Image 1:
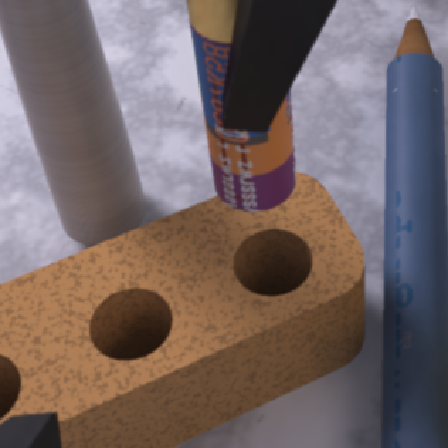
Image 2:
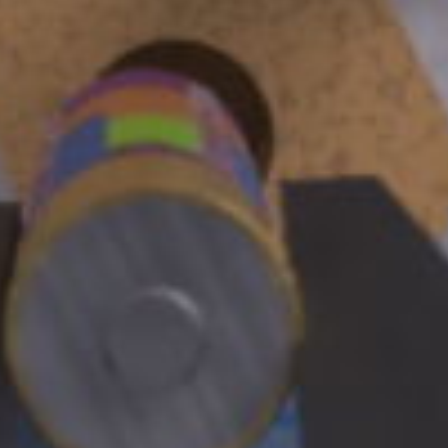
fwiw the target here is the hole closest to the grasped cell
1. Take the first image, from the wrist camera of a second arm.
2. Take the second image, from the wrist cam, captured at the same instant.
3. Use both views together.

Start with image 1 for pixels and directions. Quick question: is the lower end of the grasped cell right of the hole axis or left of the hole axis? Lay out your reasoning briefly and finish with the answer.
Tip at (255, 181), hole at (272, 261)
Gap along the axis ≈ 27.4 mm
Pushed straight in, it lands at (266, 268)
Its miss has a component of 7.3 px left
Scale that way ≈ 5.21 px/mm
Offset = 7.3 / 5.21 = 1.4 mm
Final answer: left
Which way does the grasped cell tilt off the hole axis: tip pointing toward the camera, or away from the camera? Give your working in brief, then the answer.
If it were straight, the grasped cell would be seen about 38° from end-on
It's seen about 40° from end-on
Its back end leans 40 - 38 = 2° away from the camera, so its tip points toward the camera
Final answer: toward
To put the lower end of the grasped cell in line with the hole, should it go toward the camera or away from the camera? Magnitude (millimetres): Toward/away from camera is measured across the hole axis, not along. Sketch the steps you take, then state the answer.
Tip at (255, 181), hole at (272, 261)
Gap along the axis ≈ 27.4 mm
Pushed straight in, it lands at (266, 268)
Its miss has a component of 5.1 px toward the camera
Scale that way ≈ 4.37 px/mm
Offset = 5.1 / 4.37 = 1.2 mm
Final answer: away, 1.2 mm
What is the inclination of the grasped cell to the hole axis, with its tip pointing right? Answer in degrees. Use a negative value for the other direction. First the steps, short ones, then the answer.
Tip at (255, 181)
30 mm back along its center line: (241, 55)
If it were straight, that would be at (241, 62)
The difference has a component of 1.4 px right
At about 6.53 px/mm, that's 1.4 / 6.53 = 0.2 mm
Its back end leans asin(0.2 / 30) = 0° that way
Final answer: 0
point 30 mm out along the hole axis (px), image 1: (262, 165)
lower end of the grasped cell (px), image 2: (143, 177)
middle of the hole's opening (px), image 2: (175, 139)
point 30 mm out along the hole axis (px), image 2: (162, 202)
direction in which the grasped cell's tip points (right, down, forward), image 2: [-0.03, 0.06, 1.00]
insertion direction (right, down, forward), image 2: [0.02, 0.06, 1.00]
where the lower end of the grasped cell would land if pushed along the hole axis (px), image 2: (157, 123)
